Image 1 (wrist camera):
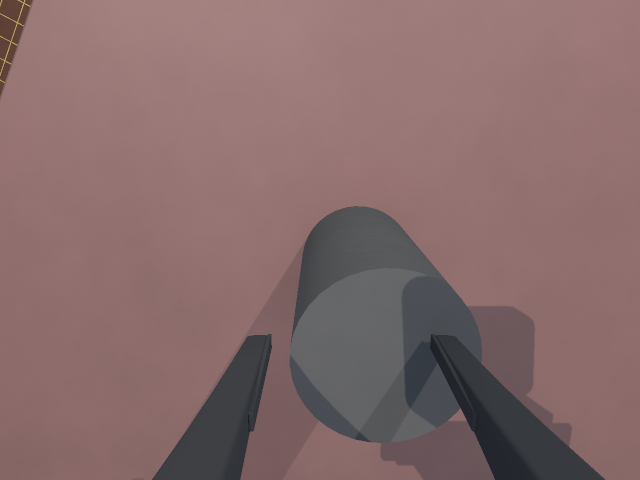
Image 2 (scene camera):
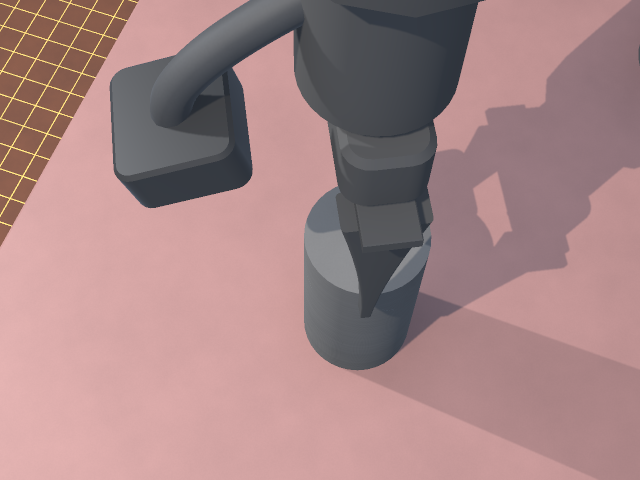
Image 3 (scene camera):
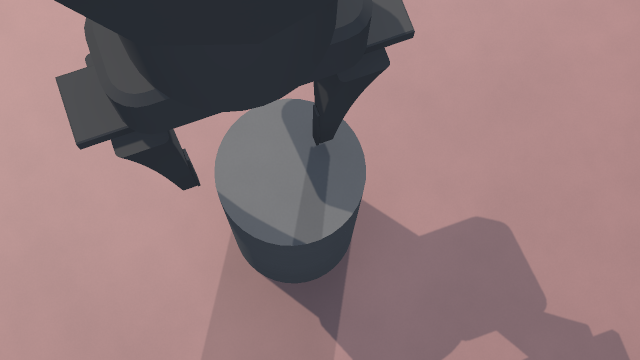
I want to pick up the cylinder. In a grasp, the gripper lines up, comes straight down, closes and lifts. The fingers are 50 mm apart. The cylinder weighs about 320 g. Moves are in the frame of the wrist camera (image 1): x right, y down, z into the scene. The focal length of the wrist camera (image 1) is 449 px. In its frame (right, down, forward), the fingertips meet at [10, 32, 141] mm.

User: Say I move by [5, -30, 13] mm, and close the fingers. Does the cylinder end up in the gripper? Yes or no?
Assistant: No

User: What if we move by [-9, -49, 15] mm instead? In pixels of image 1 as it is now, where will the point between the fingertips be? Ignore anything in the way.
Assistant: [323, 190]

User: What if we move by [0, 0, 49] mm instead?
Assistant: [342, 314]

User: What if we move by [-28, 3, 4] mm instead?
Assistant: [264, 347]

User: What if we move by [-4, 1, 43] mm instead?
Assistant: [334, 321]

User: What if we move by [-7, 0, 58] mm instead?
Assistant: [326, 311]

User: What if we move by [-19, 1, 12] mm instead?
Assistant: [291, 336]
